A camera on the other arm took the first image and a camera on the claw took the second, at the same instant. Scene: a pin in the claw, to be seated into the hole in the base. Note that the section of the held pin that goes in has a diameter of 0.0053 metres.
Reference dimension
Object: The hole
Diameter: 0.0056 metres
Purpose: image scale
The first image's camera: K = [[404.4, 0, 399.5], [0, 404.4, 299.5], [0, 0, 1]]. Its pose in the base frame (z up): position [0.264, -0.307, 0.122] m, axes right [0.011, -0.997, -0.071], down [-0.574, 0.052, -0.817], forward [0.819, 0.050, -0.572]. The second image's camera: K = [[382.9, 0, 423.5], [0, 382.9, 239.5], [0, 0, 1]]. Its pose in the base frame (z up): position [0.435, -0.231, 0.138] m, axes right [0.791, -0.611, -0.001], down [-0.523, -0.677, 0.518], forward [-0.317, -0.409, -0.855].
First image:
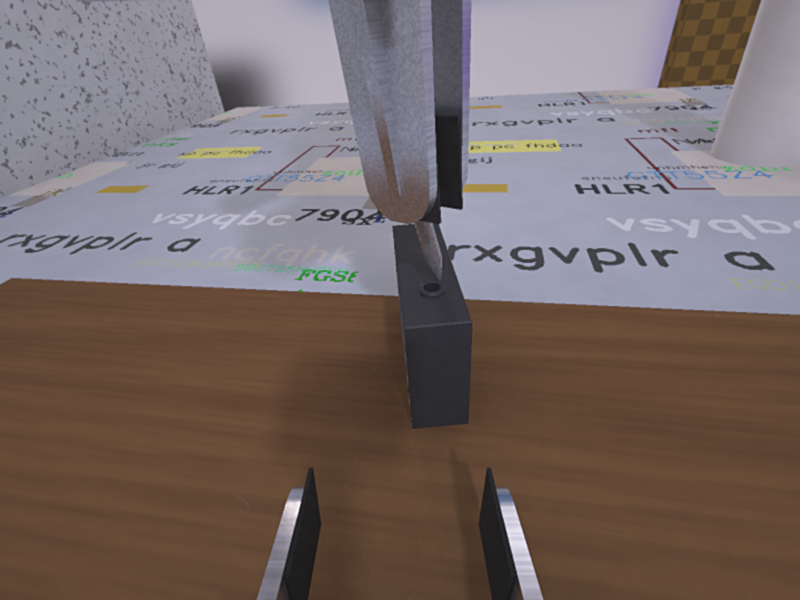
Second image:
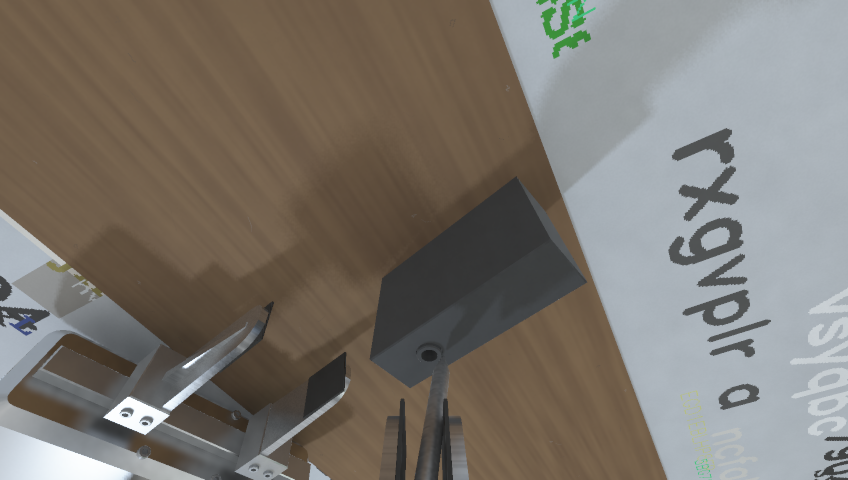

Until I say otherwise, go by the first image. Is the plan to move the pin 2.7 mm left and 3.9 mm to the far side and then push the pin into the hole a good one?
No. That move goes the wrong way. Tilt the pin's tail end 13° right, pivoting on its tip. Shift the pin 2.7 mm left and 3.9 mm to the near side. Then slide it straight in.
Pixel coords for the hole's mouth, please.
(432,287)
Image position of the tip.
(440,279)
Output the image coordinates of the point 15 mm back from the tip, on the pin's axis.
(428,240)
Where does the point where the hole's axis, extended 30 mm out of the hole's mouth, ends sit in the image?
(429,199)
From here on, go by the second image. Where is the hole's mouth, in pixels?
(429,355)
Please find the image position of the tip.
(443,356)
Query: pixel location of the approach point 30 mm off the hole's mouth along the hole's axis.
(430,442)
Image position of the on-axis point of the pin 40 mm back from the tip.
(428,463)
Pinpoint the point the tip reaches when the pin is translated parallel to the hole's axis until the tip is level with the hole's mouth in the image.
(443,355)
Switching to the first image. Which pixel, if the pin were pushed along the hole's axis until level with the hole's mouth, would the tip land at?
(440,280)
